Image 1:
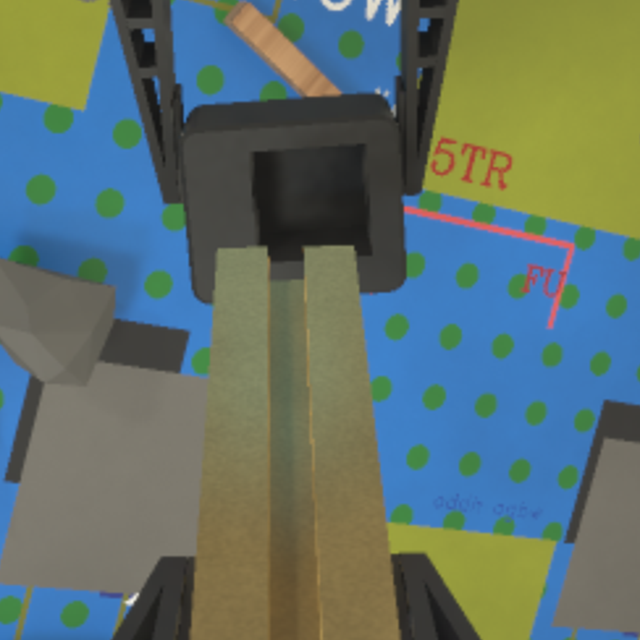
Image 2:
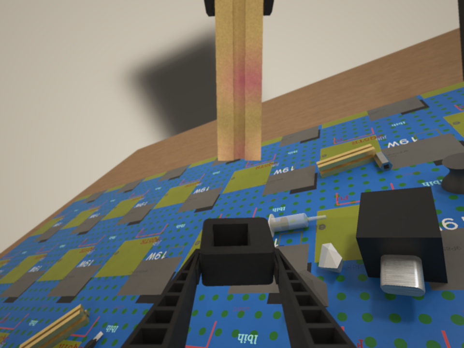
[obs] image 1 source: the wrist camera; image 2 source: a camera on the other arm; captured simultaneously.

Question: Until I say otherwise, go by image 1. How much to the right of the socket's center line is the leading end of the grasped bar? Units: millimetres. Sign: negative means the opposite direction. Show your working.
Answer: Leading end at (286, 305), socket at (311, 204)
Gap along the axis ≈ 43.4 mm
Pushed straight in, it lands at (285, 227)
Its miss has a component of 26.4 px to the left
Scale that way ≈ 5.61 px/mm
Offset = 26.4 / 5.61 = 4.7 mm
Answer: -4.7
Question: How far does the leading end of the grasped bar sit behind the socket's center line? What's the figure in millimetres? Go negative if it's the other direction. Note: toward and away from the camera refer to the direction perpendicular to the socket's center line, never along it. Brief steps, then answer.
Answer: Image 1: leading end at (286, 305), socket at (311, 204)
Image 2: leading end at (239, 157), socket at (230, 234)
Let g be the gap along the axis, d the offset away from image 1's camera, and s the offset to the right in image 1
s ≈ -4.7 mm
In image 1 it looks 14.9 mm out along the axis: 0.26 g + 0.97 d + 0.03 s = 14.9
In image 2 it looks 37.7 mm out along the axis: 0.82 g + 0.58 d + 0.01 s = 37.7
Solving: g = 43.3 mm, d = 3.9 mm
Answer: 3.9
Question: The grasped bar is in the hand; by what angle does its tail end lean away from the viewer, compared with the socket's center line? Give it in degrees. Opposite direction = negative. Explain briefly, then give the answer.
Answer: Leading end at (286, 305)
50 mm back along its center line: (291, 518)
If it were straight, that would be at (288, 446)
The difference has a component of 75.8 px away from the viewer
At about 7.85 px/mm, that's 75.8 / 7.85 = 9.7 mm
Its tail end leans asin(9.7 / 50) = 11° that way, so its leading end points toward the viewer
Answer: 11
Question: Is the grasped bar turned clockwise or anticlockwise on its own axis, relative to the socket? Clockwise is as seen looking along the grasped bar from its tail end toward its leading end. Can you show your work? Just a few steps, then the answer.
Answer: Across its leading end, its midline runs from (219, 307) to (353, 304)
Matched to the socket, that would run from (219, 310) to (353, 301)
So it's rolled about 3° clockwise
Answer: Clockwise
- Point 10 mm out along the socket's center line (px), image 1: (312, 219)
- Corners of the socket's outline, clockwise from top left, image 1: (248, 152), (366, 143), (372, 255), (257, 263)
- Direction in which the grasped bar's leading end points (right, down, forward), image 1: [-0.01, -0.43, 0.90]
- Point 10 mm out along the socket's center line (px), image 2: (230, 218)
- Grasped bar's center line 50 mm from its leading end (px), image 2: (239, 50)
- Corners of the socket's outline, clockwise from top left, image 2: (212, 224), (247, 223), (251, 245), (211, 246)
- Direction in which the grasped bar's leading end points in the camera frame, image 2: [0.01, 0.98, 0.21]
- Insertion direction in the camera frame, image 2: [0.01, 0.92, 0.40]
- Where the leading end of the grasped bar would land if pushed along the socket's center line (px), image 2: (239, 230)
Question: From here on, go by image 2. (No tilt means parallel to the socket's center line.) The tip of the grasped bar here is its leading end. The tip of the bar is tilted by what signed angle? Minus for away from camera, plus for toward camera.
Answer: +11°
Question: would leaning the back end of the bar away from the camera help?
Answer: no
